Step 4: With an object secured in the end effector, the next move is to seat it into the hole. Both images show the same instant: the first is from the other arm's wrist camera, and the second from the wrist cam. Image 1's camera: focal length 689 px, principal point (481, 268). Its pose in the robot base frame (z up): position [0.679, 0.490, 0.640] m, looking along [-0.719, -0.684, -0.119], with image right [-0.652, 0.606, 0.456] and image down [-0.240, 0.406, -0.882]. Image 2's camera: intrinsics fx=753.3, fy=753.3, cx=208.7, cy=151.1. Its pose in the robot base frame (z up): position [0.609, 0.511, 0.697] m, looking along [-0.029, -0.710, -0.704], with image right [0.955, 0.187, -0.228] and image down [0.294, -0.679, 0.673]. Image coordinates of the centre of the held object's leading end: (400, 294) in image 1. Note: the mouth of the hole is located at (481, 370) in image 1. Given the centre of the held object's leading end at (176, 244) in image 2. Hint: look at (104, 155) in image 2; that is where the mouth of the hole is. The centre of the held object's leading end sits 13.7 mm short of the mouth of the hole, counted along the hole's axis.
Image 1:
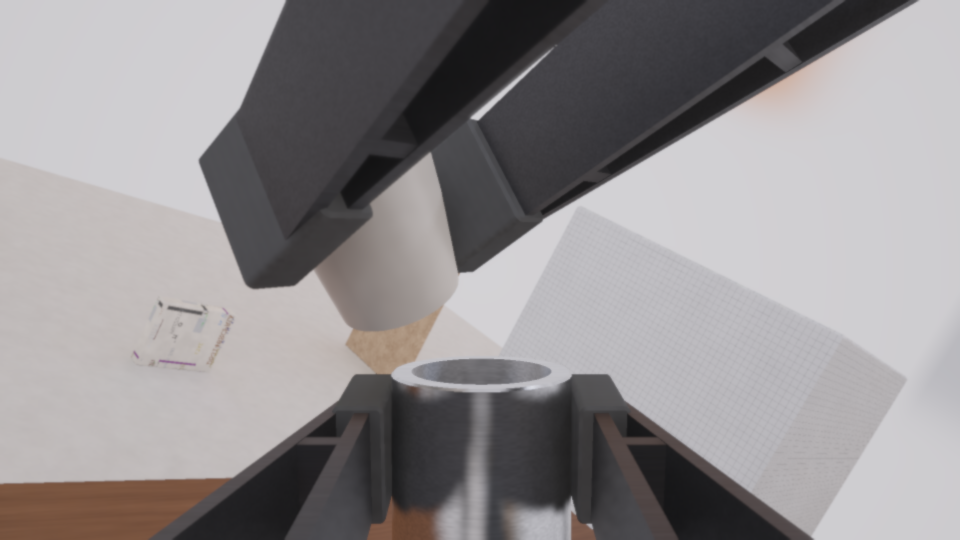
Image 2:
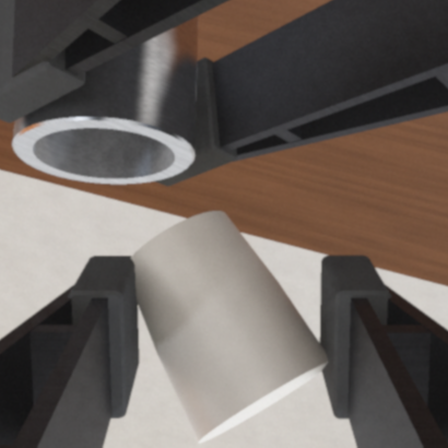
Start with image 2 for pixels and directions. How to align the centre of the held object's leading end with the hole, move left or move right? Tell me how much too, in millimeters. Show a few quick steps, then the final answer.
Leading end at (176, 244), hole at (104, 155)
Gap along the axis ≈ 13.7 mm
Pushed straight in, it lands at (179, 170)
Its miss has a component of 75.2 px right
Scale that way ≈ 5.65 px/mm
Offset = 75.2 / 5.65 = 13.3 mm
Answer: Left, 13.3 mm

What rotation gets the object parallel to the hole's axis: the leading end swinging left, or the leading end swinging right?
Right

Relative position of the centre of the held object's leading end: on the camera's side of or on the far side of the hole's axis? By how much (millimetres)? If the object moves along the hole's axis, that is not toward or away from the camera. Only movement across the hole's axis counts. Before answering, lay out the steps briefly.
Image 2: leading end at (176, 244), hole at (104, 155)
Image 1: leading end at (400, 294), hole at (481, 370)
Let g be the gap along the axis, d the offset away from image 2's camera, and s the offset to the right in image 2
s ≈ 13.3 mm
In image 2 it looks 14.6 mm out along the axis: 0.94 g + 0.35 d - 0.02 s = 14.6
In image 1 it looks -13.5 mm across the axis (right is positive): -0.72 d - 0.69 s = -13.5
Solving: g = 13.6 mm, d = 6.0 mm
Answer: Far side, 6.0 mm

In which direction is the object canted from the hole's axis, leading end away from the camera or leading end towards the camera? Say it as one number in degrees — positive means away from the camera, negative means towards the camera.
7
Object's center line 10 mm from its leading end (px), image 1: (380, 242)
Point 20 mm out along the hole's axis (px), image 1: (481, 255)
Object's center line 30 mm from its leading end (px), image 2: (265, 400)
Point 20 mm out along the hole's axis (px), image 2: (96, 269)
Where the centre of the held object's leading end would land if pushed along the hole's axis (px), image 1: (400, 376)

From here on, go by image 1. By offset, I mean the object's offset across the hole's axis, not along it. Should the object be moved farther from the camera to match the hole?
Yes

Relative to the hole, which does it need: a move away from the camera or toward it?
away

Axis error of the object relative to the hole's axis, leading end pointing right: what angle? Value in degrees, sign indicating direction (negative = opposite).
17

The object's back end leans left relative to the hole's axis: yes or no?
Yes
